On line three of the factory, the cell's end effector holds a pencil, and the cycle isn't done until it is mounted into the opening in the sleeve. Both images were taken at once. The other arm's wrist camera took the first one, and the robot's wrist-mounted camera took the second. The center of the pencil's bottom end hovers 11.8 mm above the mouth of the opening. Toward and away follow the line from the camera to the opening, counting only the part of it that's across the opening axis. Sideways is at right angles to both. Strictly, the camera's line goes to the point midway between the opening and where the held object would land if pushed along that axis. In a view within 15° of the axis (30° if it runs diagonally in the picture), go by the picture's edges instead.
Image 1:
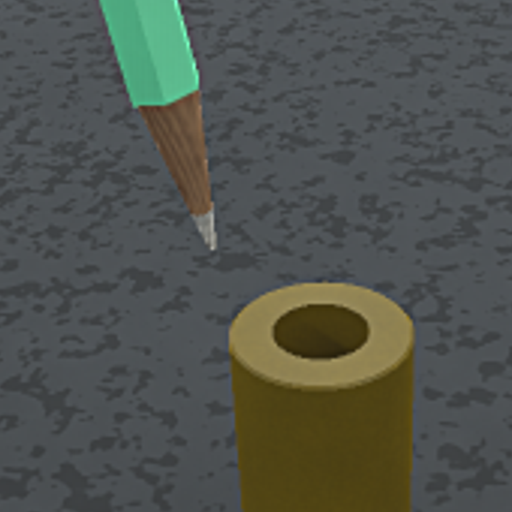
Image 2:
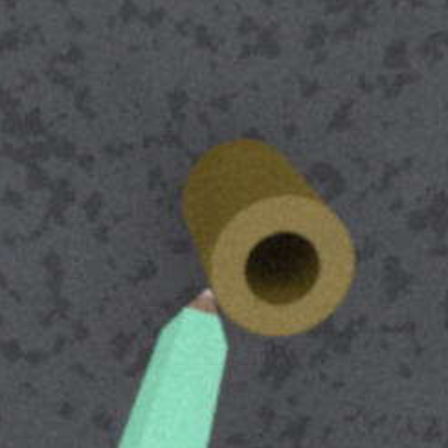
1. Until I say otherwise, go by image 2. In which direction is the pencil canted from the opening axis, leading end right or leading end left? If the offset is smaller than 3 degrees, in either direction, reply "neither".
right

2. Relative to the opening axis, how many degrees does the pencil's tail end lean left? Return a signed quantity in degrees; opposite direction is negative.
+10
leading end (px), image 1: [212, 247]
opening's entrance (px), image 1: [320, 330]
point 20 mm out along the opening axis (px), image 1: [316, 197]
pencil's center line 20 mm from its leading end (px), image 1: [170, 106]
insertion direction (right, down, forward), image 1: [0.08, 0.84, 0.53]
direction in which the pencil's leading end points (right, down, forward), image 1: [0.26, 0.84, 0.47]
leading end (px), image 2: [207, 292]
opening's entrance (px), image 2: [282, 269]
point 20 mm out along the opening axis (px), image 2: [304, 305]
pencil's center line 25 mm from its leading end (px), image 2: [192, 345]
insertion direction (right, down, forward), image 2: [0.00, -0.44, 0.90]
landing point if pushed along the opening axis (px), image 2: [200, 271]
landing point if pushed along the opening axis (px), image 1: [218, 322]

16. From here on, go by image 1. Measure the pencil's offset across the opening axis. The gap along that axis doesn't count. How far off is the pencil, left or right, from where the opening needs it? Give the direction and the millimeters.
13.4 mm left

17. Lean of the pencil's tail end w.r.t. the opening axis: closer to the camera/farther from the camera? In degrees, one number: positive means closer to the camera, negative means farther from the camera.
-3

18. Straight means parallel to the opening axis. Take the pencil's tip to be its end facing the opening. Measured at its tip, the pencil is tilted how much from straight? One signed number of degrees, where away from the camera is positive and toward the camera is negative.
-3°
